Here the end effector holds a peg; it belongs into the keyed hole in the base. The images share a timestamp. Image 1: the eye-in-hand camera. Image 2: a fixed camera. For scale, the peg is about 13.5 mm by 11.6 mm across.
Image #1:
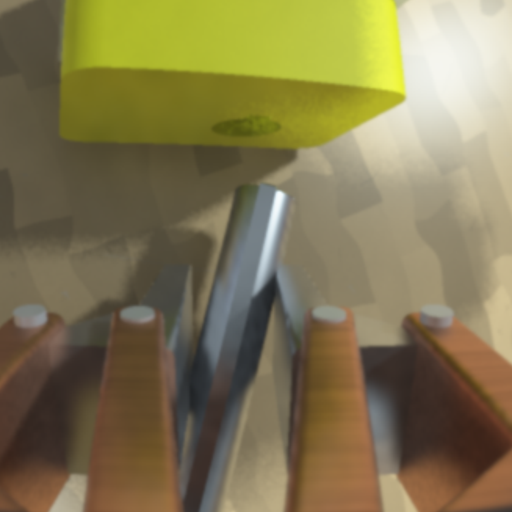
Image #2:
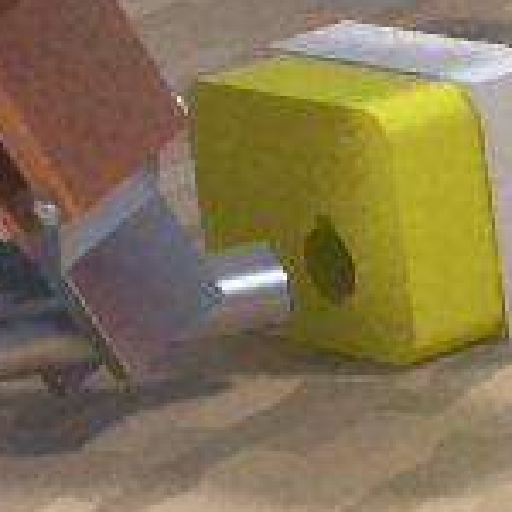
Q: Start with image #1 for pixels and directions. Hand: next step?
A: Tilt the peg's tail end 15° to the right and 7° away from the viewer, pivoting on its tip. Twist it 17° clockwise, as seen from its tail end. Move the peg 3.3 mm to the left and 0.8 mm toward the viewer. Then slide it straight in.

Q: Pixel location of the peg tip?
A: x=266, y=194

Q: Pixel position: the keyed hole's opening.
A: x=246, y=128

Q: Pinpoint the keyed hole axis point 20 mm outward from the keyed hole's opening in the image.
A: x=249, y=234

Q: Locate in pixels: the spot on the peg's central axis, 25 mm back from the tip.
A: x=234, y=327

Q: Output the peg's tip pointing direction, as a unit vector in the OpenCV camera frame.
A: [0.23, -0.96, 0.17]

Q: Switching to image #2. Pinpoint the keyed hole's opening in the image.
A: x=330, y=265

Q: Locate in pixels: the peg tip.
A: x=278, y=288

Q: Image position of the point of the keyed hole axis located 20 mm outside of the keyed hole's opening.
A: x=228, y=299

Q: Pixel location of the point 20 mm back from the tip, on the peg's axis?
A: x=157, y=312

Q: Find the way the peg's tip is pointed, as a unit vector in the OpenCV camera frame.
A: [0.88, -0.18, 0.43]

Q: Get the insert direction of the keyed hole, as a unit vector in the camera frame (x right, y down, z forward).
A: [0.71, -0.26, 0.65]

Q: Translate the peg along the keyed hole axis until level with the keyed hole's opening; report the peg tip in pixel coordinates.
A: x=342, y=266

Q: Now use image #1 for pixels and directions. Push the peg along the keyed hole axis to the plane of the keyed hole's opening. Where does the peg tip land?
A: x=263, y=128
